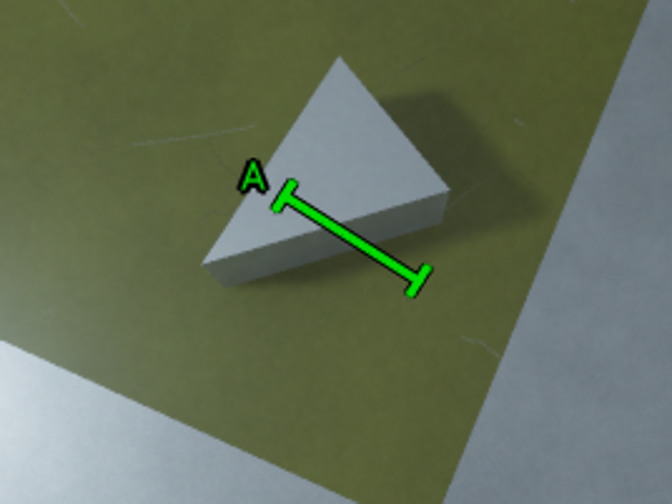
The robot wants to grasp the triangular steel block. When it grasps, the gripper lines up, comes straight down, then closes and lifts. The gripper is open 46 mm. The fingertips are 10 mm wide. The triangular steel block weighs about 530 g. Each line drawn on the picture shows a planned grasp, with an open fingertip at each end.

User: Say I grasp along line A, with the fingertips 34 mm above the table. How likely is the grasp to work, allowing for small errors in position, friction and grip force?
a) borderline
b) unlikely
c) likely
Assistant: b
